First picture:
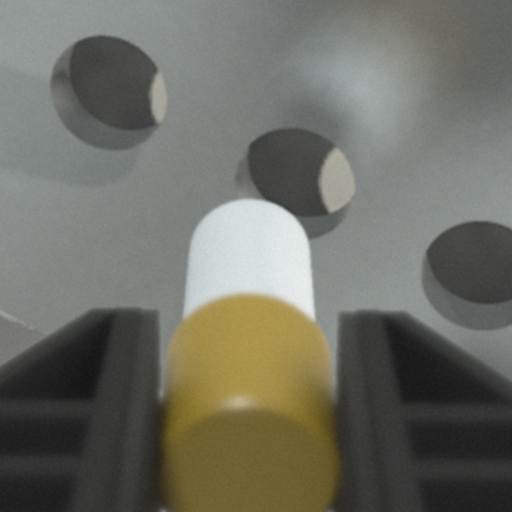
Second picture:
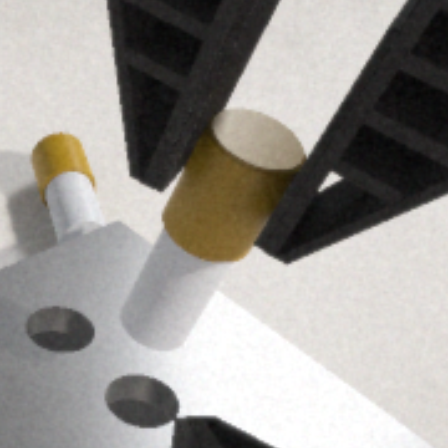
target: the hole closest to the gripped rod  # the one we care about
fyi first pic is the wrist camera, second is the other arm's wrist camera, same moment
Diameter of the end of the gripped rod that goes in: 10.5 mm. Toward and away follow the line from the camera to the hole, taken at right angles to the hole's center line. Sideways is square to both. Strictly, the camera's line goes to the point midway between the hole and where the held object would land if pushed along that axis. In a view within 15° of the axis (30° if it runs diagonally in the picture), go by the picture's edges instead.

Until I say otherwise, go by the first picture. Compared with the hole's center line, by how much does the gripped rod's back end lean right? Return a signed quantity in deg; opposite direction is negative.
11.2
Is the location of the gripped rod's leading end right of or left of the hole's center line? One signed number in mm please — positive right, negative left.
-1
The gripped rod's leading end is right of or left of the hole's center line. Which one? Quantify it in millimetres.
Left, 1 mm
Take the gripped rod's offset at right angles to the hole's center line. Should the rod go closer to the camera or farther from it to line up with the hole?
Closer
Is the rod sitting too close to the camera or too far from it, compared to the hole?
Too far
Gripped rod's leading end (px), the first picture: (249, 254)
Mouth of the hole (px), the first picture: (294, 185)
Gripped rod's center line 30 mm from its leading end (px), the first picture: (247, 444)
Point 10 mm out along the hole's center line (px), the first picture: (274, 226)
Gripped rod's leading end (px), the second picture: (154, 323)
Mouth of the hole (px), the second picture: (142, 400)
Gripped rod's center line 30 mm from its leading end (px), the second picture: (242, 166)
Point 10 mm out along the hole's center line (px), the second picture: (153, 354)
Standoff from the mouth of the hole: 16 mm
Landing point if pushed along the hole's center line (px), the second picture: (135, 398)
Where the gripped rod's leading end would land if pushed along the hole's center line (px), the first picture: (283, 186)
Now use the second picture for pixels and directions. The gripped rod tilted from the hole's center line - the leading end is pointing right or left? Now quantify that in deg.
Left, 11.3 degrees
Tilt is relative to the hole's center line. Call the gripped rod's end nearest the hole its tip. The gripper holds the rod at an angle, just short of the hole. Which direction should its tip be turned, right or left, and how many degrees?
Right, 11.3 degrees
